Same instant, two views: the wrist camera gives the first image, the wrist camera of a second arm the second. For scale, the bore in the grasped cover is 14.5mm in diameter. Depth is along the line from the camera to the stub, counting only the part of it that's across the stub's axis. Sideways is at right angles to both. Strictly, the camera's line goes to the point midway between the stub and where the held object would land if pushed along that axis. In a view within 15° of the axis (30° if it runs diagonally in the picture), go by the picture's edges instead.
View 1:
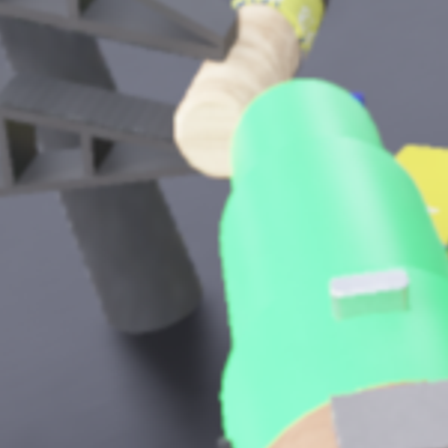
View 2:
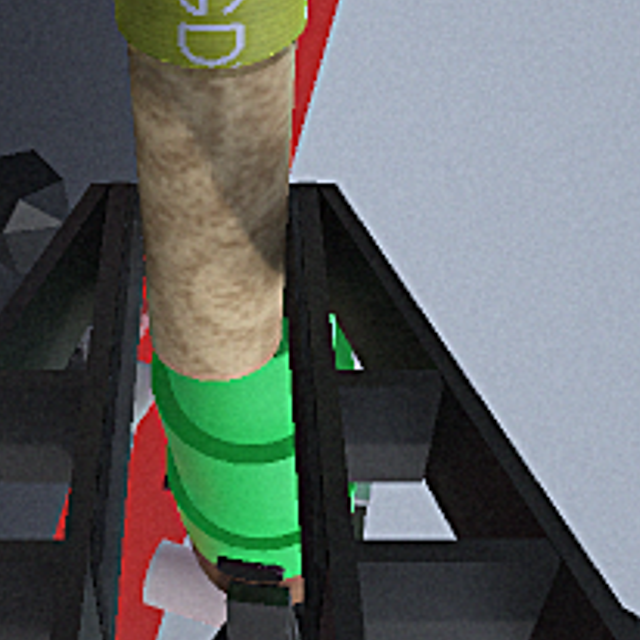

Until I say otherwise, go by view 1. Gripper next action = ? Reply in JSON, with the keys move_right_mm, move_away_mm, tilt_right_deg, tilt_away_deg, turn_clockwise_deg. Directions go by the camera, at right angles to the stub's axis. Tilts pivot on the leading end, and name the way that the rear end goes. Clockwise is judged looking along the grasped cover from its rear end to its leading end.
{"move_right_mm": -13.0, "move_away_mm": 7.5, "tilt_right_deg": -14, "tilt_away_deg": 9, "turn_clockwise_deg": 0}
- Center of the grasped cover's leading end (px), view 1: (305, 159)
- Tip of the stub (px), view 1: (217, 140)
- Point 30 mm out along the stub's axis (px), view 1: (167, 242)
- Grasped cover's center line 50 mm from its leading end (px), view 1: (356, 348)
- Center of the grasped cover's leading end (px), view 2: (240, 277)
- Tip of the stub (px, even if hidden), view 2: (215, 337)
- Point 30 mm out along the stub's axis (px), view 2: (217, 502)
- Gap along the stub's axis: 0.0057 m
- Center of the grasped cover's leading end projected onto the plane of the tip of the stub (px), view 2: (241, 241)
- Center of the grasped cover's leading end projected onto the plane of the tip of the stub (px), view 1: (312, 141)
